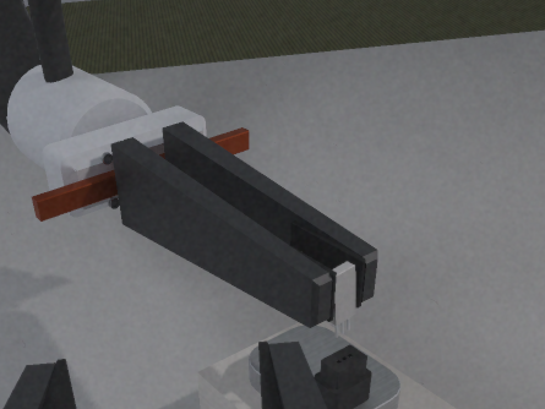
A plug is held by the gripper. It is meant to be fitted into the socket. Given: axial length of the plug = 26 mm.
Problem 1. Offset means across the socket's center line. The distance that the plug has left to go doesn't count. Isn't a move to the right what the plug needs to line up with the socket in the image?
Yes
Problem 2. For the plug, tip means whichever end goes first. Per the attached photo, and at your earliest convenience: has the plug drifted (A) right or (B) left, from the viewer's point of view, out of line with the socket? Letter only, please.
B
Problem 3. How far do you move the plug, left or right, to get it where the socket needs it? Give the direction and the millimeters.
1.2 mm right
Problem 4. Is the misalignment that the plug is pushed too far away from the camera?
Yes
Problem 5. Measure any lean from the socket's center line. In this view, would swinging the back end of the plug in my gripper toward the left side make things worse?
Yes
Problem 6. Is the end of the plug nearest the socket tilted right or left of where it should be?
right
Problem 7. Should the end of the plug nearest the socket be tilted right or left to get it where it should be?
left
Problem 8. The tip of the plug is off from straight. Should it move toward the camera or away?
toward
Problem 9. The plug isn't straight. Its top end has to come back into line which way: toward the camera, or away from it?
away
